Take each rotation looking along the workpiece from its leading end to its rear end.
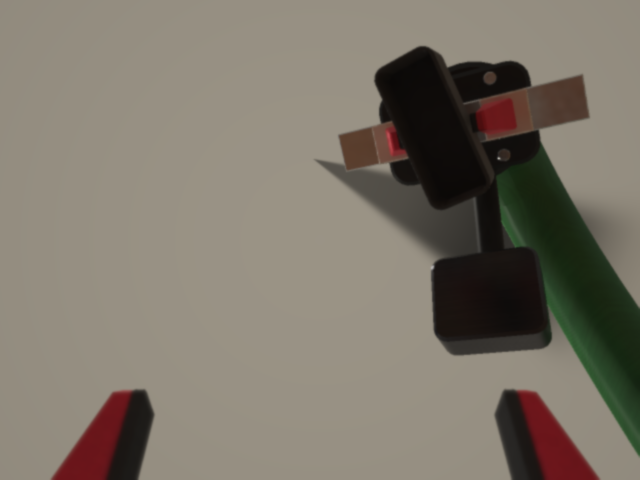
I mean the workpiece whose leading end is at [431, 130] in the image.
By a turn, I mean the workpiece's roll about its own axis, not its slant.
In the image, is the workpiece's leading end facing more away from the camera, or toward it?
Toward

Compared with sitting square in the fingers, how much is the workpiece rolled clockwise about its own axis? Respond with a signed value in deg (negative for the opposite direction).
-13
